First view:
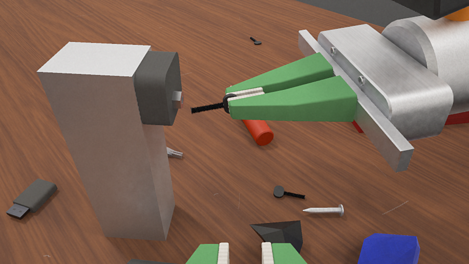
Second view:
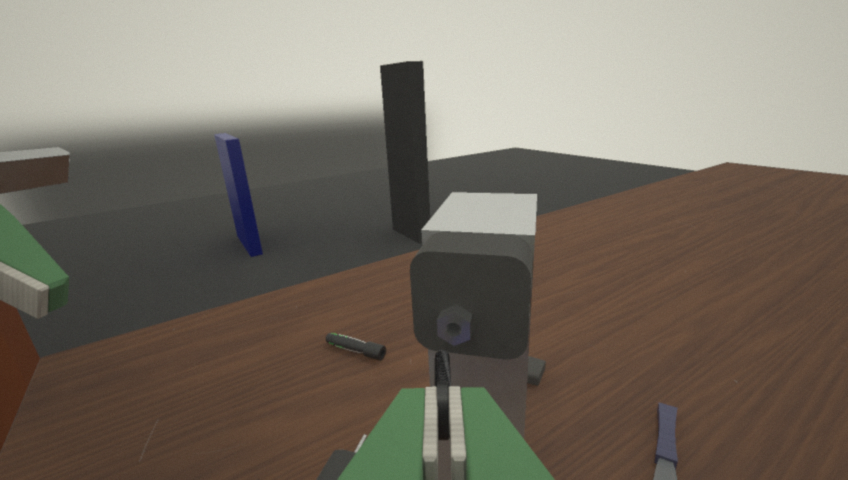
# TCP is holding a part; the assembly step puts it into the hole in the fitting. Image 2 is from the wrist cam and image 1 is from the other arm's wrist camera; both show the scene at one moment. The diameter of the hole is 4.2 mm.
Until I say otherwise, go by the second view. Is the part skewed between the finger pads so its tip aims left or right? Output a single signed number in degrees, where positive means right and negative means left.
0

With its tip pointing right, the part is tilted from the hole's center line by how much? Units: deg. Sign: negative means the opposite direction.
-11

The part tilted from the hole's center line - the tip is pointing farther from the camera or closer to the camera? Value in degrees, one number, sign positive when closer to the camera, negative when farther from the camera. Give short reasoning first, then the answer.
Tip at x=442, y=356
20 mm back along its center line: x=443, y=404
If it were straight, that would be at x=421, y=411
The difference has a component of 12.5 px closer to the camera
At about 3.42 px/mm, that's 12.5 / 3.42 = 3.7 mm
Its rear end leans asin(3.7 / 20) = 11° that way, so its tip points farther from the camera
Final answer: -11

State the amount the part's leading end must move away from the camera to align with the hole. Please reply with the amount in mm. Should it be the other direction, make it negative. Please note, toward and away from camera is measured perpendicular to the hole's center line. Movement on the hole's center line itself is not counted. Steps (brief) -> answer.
The second view: tip at x=442, y=356, hole at x=453, y=329
The first view: tip at x=191, y=110, hole at x=182, y=99
Let g be the gap along the axis, d the offset away from the second view's camera, and s the offset to the right in the second view
s ≈ -0.5 mm
In the second view it looks 7.5 mm out along the axis: 0.58 g + 0.82 d = 7.5
In the first view it looks 5.0 mm out along the axis: 0.98 g + 0.06 d + 0.19 s = 5.0
Solving: g = 4.8 mm, d = 5.7 mm
Final answer: -5.7
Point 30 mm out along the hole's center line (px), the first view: x=238, y=103
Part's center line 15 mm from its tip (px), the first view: x=218, y=105
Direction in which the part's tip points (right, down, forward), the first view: [-0.98, 0.18, -0.07]
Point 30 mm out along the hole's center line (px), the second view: x=424, y=411
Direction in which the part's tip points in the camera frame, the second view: [0.02, -0.25, 0.97]
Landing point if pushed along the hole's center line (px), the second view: x=446, y=345
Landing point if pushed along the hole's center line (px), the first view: x=182, y=110
